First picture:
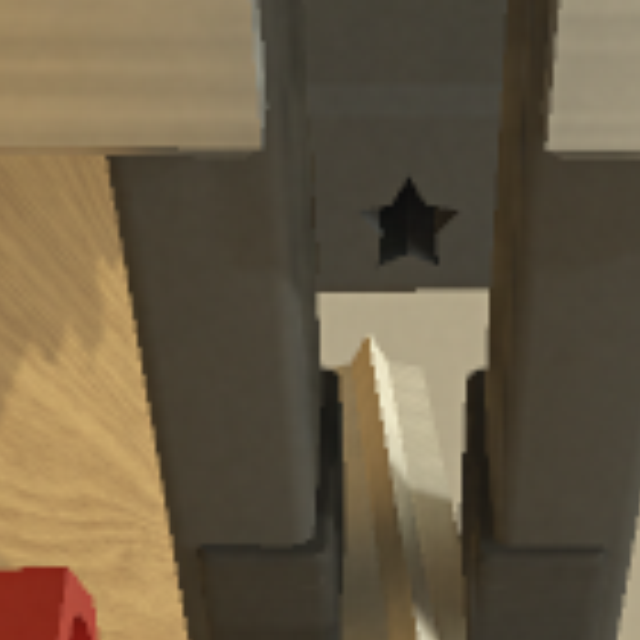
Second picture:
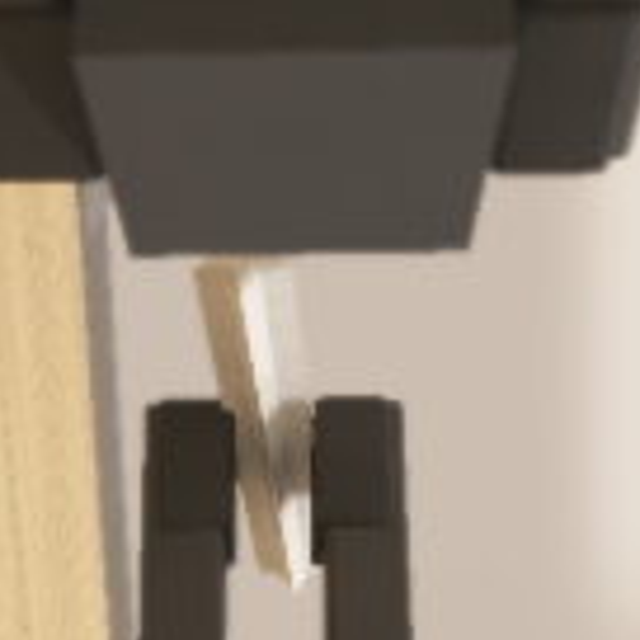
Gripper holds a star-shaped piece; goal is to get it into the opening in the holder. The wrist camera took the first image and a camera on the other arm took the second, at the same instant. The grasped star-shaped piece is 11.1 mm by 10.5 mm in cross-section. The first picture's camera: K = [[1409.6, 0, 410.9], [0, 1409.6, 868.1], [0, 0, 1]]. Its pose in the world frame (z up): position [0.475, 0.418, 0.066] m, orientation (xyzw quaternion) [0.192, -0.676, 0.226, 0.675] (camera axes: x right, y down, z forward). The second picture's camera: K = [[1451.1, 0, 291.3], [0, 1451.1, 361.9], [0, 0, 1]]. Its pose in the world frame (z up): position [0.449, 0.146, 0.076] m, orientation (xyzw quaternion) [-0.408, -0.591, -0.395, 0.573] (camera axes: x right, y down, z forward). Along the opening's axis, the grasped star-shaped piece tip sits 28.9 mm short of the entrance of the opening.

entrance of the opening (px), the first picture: (408, 227)
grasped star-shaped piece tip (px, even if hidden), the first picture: (369, 383)
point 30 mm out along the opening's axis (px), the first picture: (416, 388)
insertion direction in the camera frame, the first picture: [-0.03, -0.82, 0.56]
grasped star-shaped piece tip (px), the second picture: (241, 250)
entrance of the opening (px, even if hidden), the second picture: (280, 115)
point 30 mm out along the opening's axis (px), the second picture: (286, 254)
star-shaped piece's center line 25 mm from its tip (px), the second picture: (262, 372)
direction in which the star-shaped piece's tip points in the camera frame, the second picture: [-0.08, -0.54, -0.84]
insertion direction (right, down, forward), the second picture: [-0.01, -0.35, -0.94]
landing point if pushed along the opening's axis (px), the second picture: (226, 115)
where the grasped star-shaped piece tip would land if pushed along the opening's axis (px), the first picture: (366, 228)

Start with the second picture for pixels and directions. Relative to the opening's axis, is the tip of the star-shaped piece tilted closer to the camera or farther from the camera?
farther

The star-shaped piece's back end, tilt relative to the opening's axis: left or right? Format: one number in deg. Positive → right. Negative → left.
+2.5

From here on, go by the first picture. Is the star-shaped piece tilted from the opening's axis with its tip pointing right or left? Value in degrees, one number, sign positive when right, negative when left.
-3.7

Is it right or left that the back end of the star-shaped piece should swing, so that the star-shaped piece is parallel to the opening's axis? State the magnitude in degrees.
3.7 deg left
